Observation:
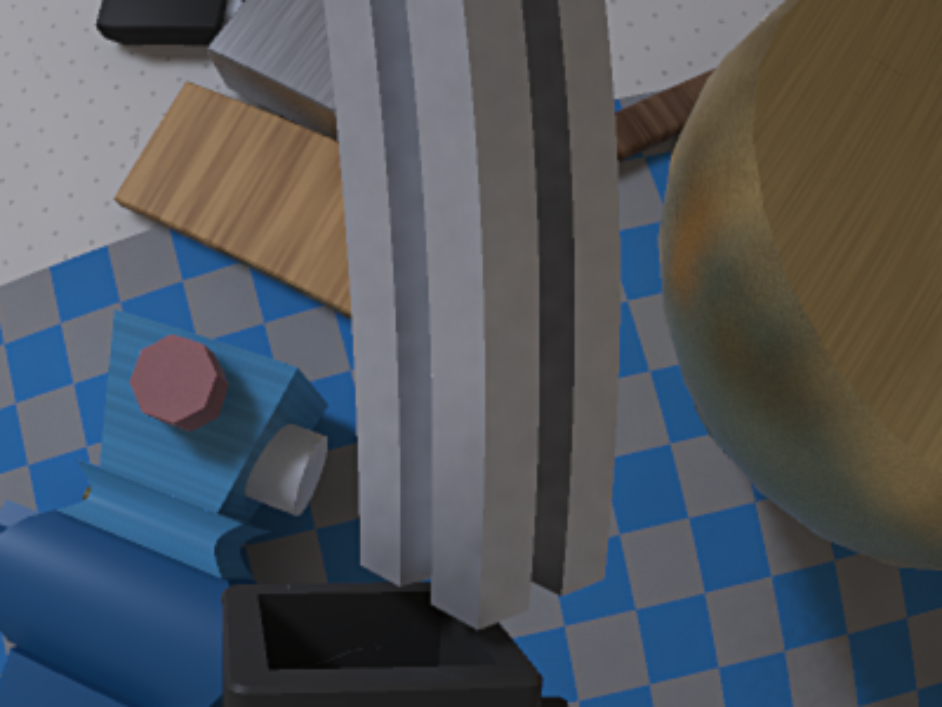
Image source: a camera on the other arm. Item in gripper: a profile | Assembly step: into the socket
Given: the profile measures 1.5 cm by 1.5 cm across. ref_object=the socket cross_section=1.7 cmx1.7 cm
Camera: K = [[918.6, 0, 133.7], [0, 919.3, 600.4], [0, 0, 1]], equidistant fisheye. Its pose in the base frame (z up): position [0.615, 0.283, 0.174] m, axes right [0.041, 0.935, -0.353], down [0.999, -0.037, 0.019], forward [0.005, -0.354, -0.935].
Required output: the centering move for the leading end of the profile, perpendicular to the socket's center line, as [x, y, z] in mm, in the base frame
[1.0, -9.2, 6.4]
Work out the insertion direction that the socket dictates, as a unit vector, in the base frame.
[0.95, -0.11, -0.30]
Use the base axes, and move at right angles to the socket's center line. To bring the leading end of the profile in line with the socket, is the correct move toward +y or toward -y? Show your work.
Move to the right ≈ -9.3 mm, along [0.10, 0.99, -0.04]
Move further from the camera ≈ -6.3 mm, along [-0.30, -0.01, -0.95]
y: -9.3 × 0.99 + -6.3 × -0.01 = -9.1 mm
So: -y
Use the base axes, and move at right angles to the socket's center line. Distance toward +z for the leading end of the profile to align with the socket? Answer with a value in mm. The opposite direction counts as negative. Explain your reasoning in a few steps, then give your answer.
Move to the right ≈ -9.3 mm, along [0.10, 0.99, -0.04]
Move further from the camera ≈ -6.3 mm, along [-0.30, -0.01, -0.95]
z: -9.3 × -0.04 + -6.3 × -0.95 = 6.4 mm
So: 6.4
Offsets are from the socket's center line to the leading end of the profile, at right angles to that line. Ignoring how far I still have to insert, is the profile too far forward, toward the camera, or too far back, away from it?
It's too far back.
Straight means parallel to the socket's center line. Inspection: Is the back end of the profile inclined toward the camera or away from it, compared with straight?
The back end is inclined 7° toward the camera.
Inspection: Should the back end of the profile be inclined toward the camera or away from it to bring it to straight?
The back end should be inclined 7° away from the camera.
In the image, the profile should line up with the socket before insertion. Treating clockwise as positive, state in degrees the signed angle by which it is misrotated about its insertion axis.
-28°
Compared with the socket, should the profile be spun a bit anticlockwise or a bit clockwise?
clockwise
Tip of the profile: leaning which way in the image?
Right
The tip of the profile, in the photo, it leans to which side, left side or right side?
right
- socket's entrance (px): (367, 626)
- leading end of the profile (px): (482, 571)
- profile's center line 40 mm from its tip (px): (472, 77)
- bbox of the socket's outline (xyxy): [257, 591, 497, 670]
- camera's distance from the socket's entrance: 7.4 cm
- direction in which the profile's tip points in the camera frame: [0.11, 0.90, 0.42]
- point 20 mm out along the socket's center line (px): (372, 374)
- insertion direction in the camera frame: [0.04, 0.95, 0.32]
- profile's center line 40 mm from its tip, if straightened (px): (485, 87)
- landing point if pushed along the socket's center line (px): (479, 607)
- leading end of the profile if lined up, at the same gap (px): (368, 588)
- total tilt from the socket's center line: 8°
